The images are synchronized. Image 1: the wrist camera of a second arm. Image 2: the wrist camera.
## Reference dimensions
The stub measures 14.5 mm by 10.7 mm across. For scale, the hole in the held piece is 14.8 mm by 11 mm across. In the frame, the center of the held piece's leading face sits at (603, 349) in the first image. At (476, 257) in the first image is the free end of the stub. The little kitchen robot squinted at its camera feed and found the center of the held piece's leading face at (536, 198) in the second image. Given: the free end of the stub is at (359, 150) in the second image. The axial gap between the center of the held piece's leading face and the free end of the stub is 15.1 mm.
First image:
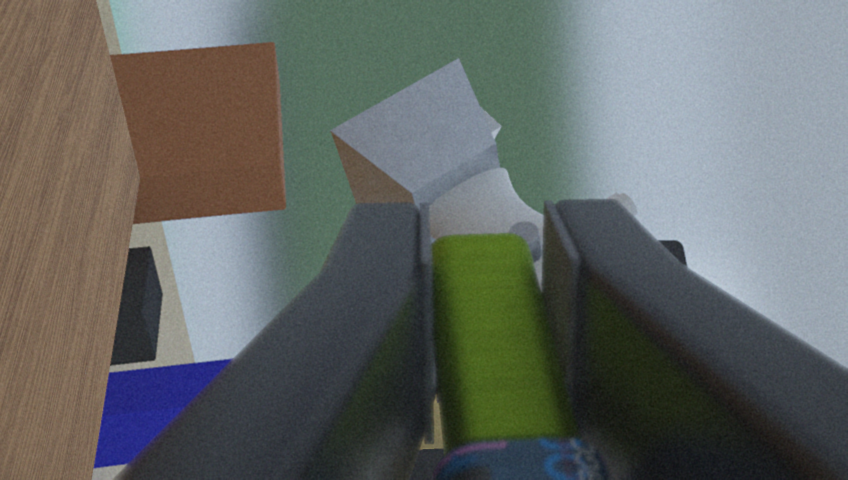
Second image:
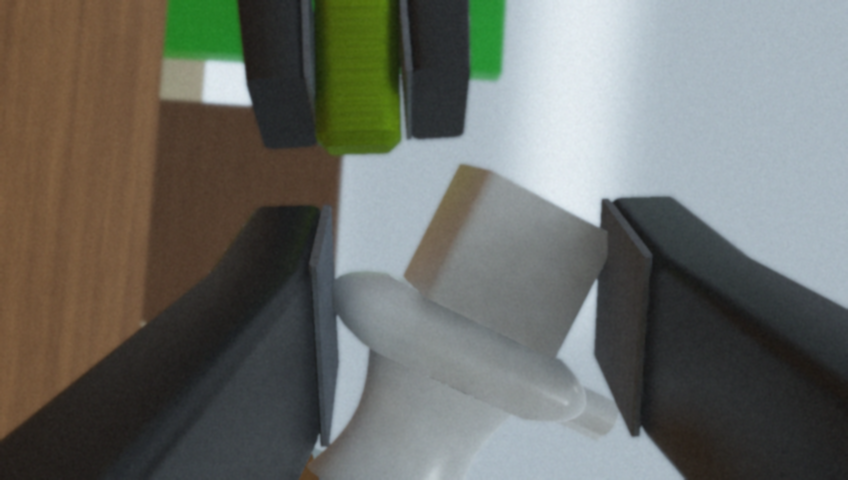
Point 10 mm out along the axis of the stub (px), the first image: (469, 219)
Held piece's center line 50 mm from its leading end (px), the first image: (450, 187)
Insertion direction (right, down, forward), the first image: [0.06, 0.56, -0.83]
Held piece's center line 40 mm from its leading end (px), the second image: (402, 460)
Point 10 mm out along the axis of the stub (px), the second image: (360, 208)
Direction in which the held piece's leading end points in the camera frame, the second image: [0.45, -0.89, -0.03]
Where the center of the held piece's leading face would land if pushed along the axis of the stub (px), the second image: (531, 90)
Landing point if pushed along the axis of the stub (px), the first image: (623, 410)

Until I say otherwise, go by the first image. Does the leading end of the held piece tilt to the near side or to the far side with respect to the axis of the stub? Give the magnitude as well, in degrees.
Far side, 19°

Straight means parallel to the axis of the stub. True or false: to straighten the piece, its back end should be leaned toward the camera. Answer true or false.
false

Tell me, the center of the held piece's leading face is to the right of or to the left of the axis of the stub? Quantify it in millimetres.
Right, 15.5 mm

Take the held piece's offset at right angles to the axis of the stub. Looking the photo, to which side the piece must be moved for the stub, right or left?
Left

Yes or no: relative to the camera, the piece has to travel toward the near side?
Yes

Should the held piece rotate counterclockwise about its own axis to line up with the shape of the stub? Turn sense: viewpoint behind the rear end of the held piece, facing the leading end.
Yes

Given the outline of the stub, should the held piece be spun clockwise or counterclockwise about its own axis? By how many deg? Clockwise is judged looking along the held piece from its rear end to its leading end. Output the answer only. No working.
Counterclockwise, 15°

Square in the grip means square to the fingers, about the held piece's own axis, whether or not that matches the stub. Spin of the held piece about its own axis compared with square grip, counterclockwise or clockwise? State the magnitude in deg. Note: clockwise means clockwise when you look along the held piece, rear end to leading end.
Clockwise, 12°

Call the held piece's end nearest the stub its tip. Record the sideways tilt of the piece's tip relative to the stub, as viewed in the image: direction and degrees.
Right, 24°

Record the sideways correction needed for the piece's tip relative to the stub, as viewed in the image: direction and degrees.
Left, 24°

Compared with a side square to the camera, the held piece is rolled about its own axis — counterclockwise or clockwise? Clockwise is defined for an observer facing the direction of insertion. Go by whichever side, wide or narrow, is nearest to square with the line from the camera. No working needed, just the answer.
Counterclockwise

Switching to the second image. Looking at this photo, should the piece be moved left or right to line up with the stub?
It should be moved left.

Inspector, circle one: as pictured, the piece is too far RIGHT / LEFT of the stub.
Right

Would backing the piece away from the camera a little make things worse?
No
